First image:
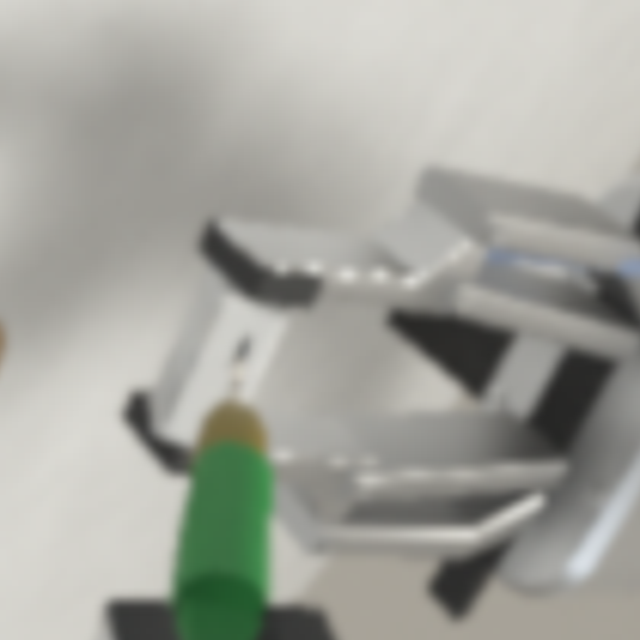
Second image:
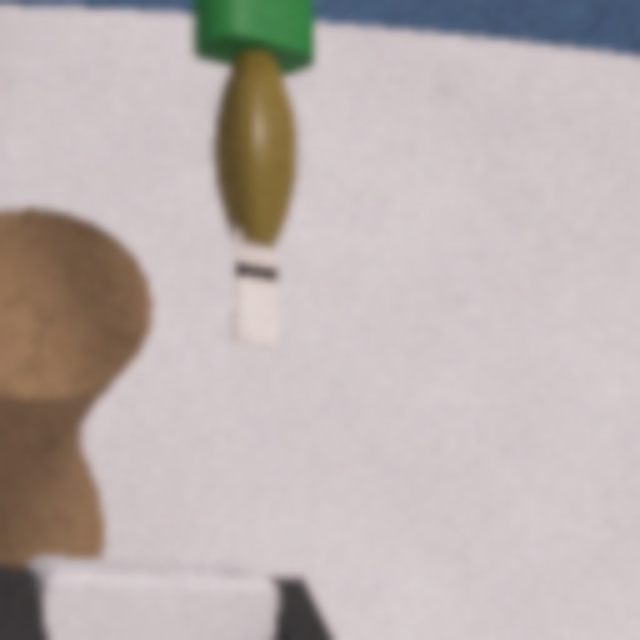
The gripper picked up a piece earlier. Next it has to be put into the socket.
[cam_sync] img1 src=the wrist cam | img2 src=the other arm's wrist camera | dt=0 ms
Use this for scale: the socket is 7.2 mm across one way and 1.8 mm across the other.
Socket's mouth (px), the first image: (240, 353)
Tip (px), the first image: (235, 378)
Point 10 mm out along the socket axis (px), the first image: (246, 380)
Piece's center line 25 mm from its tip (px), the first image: (230, 450)
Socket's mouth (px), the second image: (198, 571)
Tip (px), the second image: (254, 342)
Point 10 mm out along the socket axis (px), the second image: (205, 493)
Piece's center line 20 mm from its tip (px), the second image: (255, 197)
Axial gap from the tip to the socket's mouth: 30 mm
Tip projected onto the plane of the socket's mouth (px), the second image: (235, 563)
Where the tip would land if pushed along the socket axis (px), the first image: (216, 299)

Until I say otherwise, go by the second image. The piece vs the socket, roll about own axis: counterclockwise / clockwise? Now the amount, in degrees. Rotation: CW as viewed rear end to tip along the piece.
Hard to tell from this view: probably between 7° counterclockwise and 48° counterclockwise. I'd look again from closer, or from another side.

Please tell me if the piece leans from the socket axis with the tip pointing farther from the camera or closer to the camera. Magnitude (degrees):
8° closer

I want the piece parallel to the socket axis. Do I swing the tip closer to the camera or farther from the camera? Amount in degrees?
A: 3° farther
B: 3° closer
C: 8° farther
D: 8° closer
C

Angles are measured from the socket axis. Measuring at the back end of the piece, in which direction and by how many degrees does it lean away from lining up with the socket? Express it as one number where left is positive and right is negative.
+3°

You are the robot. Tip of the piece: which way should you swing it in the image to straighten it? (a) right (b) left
b

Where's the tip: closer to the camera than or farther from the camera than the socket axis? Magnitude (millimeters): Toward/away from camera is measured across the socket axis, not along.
10 mm farther

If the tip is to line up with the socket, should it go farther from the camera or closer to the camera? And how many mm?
10 mm closer

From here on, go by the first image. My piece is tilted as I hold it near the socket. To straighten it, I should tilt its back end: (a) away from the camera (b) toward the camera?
a

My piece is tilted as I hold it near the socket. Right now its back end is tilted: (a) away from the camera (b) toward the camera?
b

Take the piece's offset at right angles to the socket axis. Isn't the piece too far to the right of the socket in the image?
No

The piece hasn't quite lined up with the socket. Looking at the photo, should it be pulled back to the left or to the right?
It should be pulled back to the right.

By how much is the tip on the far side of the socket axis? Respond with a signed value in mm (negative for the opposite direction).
-11

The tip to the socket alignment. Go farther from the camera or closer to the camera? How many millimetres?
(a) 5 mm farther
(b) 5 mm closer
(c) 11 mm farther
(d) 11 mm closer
c
